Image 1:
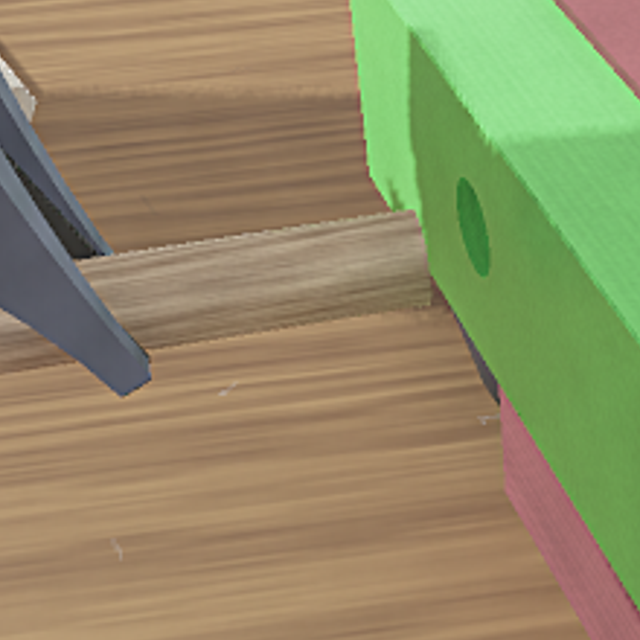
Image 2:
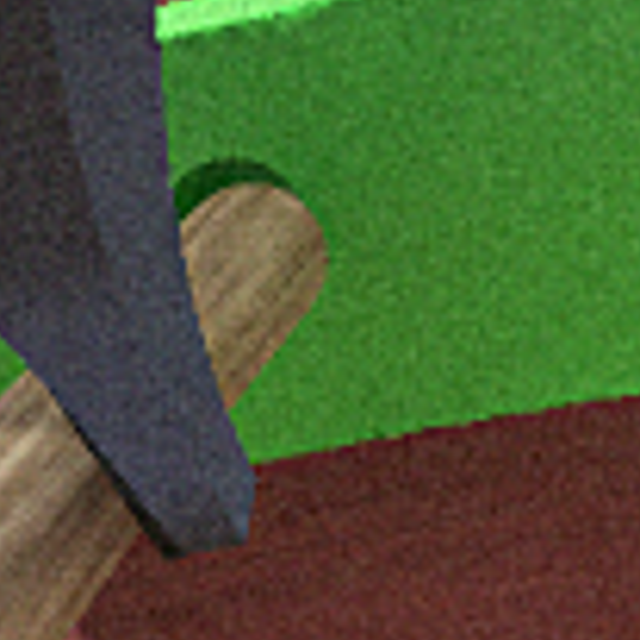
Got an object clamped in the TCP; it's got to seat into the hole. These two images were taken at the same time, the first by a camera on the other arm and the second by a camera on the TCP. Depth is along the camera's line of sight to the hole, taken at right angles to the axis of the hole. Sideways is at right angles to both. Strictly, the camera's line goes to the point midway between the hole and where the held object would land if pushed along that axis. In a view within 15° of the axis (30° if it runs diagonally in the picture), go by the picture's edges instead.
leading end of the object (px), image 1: [420, 257]
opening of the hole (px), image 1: [473, 228]
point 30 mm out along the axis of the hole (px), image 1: [231, 282]
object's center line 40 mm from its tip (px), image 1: [79, 311]
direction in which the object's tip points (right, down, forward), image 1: [0.96, -0.20, 0.19]
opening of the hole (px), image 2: [231, 235]
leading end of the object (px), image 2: [253, 258]
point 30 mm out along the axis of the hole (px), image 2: [125, 387]
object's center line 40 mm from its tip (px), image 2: [27, 515]
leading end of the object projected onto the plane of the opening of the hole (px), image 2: [275, 225]
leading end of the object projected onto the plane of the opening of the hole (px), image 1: [482, 243]
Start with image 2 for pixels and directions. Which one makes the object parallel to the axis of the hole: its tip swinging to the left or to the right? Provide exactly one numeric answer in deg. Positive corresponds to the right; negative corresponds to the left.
-5
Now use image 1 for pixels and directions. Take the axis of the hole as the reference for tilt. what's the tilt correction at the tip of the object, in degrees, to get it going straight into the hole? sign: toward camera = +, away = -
-5°
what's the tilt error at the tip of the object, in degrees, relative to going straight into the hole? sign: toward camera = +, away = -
+5°
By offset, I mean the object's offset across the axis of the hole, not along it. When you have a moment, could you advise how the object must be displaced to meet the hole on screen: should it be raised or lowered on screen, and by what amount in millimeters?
Raised, 2.0 mm
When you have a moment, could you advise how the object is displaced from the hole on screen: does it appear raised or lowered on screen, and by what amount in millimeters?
Lowered, 2.0 mm
